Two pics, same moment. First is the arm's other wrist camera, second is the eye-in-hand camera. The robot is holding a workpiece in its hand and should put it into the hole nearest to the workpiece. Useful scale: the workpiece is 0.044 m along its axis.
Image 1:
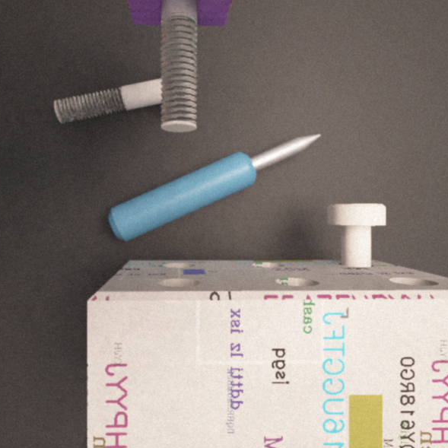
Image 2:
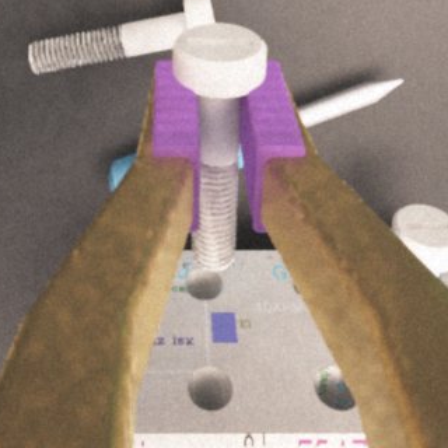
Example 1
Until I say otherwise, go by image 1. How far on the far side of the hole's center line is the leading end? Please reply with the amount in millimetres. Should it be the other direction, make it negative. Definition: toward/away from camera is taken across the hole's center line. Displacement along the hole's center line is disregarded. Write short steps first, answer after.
Image 1: leading end at [178, 128], hole at [179, 282]
Image 2: leading end at [213, 255], hole at [210, 388]
Let g be the gap along the axis, d the offset away from image 1's camera, and s the offset to the right in image 1
s ≈ 0.0 mm
In image 1 it looks 32.7 mm out along the axis: 0.98 g + 0.19 d = 32.7
In image 2 it looks 20.5 mm out along the axis: 0.6 g + 0.8 d + 0.07 s = 20.5
Solving: g = 33.2 mm, d = 0.7 mm
Final answer: 0.7

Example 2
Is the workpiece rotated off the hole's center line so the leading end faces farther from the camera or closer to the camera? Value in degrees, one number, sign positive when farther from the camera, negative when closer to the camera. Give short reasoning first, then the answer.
If it were straight, the workpiece would be seen about 103° from end-on
It's seen about 104° from end-on
Its tail end leans 104 - 103 = 1° farther from the camera, so its leading end points closer to the camera
Final answer: -1

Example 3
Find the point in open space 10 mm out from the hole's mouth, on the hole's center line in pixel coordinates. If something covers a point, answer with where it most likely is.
[179, 235]

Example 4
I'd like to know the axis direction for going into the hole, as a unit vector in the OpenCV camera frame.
[0.00, 1.00, 0.00]

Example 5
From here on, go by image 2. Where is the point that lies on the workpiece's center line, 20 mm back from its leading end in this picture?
[216, 165]

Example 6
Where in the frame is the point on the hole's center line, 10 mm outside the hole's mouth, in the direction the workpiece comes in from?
[211, 351]

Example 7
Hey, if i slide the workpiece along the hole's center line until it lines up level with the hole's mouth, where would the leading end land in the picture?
[209, 383]

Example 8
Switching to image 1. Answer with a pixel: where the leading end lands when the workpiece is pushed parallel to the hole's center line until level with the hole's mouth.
[178, 281]
